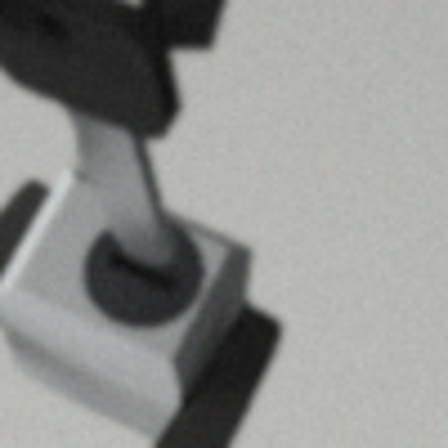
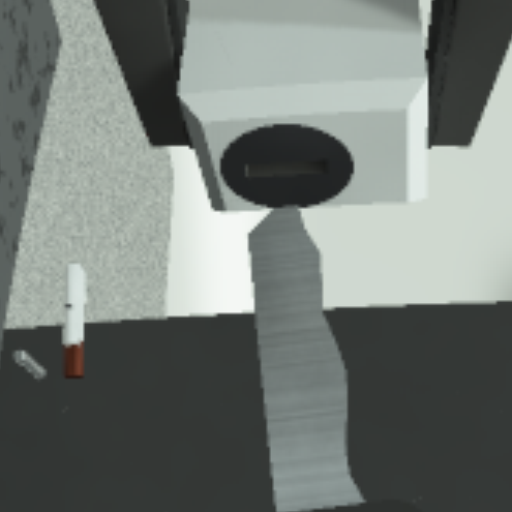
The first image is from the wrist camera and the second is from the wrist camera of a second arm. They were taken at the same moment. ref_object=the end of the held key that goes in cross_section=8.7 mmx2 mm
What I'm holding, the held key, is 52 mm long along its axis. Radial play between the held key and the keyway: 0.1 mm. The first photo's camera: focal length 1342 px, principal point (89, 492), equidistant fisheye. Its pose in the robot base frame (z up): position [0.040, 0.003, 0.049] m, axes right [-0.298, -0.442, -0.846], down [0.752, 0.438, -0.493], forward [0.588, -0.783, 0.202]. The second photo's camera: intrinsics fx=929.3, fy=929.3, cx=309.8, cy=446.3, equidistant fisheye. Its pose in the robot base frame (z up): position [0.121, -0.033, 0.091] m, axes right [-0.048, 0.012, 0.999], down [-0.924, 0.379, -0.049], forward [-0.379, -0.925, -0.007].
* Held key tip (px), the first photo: (141, 252)
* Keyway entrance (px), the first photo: (143, 271)
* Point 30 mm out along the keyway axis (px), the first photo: (134, 163)
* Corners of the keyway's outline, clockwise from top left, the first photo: (114, 248), (181, 279), (173, 294), (106, 263)
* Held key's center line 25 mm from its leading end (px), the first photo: (107, 147)
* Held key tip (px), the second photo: (286, 212)
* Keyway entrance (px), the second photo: (286, 168)
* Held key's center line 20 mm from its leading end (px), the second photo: (308, 377)
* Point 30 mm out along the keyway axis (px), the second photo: (283, 416)
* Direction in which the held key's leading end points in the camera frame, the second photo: [-0.11, -0.91, 0.40]
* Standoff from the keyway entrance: 6.1 mm
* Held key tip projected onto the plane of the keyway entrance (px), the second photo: (287, 168)
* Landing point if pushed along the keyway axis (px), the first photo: (143, 271)
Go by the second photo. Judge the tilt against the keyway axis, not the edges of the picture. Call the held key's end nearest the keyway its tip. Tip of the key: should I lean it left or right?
Right.
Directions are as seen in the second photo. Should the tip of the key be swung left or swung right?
It should be swung right.
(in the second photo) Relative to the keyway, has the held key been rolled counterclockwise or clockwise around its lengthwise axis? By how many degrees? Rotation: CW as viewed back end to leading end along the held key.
1.8 degrees clockwise
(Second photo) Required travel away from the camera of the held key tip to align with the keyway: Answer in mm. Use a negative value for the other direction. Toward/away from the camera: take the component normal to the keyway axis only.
0.0
